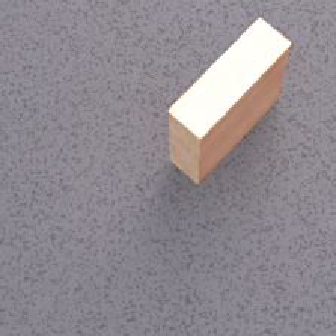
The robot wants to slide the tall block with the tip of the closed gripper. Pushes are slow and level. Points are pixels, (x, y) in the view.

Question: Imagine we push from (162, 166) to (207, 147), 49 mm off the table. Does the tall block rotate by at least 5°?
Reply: Yes.
